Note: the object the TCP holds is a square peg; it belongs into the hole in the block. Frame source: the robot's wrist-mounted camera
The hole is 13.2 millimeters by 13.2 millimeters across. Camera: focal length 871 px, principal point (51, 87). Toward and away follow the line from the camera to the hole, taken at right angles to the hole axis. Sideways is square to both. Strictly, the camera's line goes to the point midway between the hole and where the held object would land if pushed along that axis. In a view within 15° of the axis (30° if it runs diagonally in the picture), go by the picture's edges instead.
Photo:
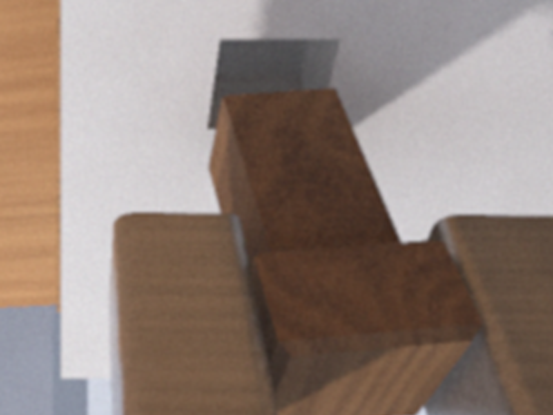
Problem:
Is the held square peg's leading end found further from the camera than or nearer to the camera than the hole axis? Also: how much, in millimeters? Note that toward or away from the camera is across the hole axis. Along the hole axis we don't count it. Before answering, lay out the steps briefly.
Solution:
Tip at (268, 126), hole at (270, 86)
Gap along the axis ≈ 1.6 mm
Pushed straight in, it lands at (265, 117)
Its miss has a component of 29.4 px further from the camera
Scale that way ≈ 6.45 px/mm
Offset = 29.4 / 6.45 = 4.6 mm
Answer: Further, 4.6 mm
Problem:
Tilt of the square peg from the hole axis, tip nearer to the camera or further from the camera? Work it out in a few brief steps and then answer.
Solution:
If it were straight, the square peg would be seen about 43° from end-on
It's seen about 53° from end-on
Its rear end leans 53 - 43 = 10° further from the camera, so its tip points nearer to the camera
Answer: Nearer
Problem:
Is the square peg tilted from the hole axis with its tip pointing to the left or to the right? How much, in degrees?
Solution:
Left, 3°
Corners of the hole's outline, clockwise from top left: (219, 38), (340, 39), (318, 129), (206, 128)
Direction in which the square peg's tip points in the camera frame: [-0.09, -0.73, 0.68]
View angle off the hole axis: 41°
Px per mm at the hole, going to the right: 9.0
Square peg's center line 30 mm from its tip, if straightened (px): (327, 348)
